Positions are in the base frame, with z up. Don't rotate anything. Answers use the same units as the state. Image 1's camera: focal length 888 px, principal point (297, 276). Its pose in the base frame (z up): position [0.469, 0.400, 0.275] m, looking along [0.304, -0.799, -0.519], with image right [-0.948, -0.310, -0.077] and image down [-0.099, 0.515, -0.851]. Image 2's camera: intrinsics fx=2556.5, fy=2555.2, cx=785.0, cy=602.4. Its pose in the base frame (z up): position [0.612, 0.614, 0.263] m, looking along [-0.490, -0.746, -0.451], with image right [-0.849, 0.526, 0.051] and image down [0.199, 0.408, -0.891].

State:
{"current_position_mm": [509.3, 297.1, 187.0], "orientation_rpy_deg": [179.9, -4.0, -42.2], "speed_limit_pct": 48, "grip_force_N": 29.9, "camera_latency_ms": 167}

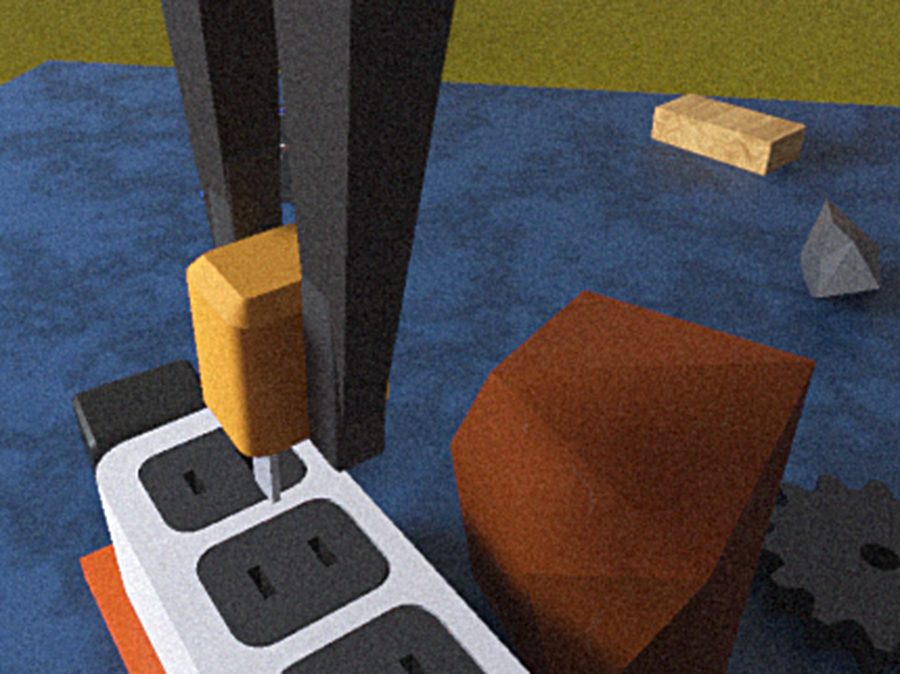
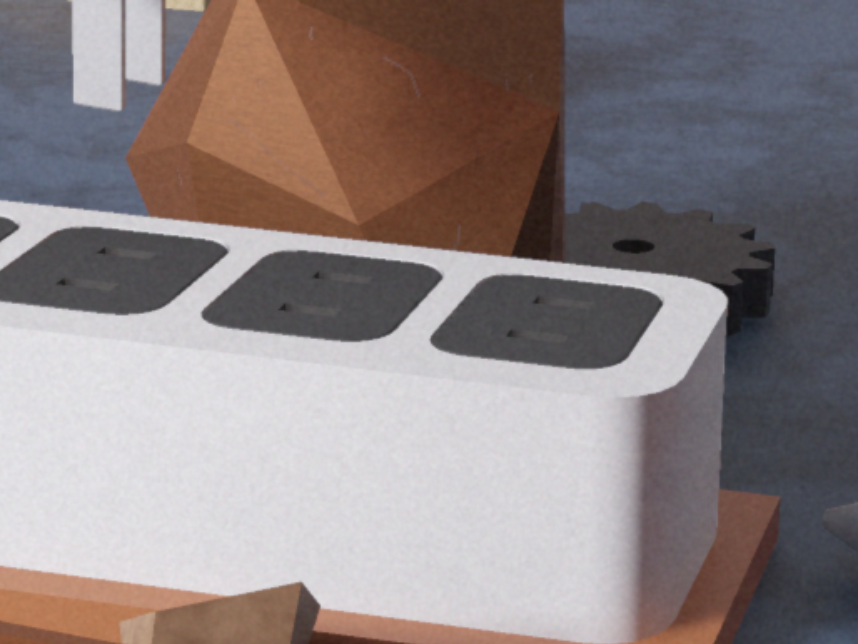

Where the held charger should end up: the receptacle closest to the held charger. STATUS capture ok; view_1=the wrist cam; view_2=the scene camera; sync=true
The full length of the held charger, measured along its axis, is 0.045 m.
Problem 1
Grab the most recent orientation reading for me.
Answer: [179.9, -4.0, -42.2]
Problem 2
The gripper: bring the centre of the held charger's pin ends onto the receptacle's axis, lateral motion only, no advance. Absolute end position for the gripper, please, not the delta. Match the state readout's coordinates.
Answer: [512.7, 297.5, 187.0]
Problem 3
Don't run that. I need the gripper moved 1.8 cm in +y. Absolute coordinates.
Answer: [509.3, 315.1, 187.0]
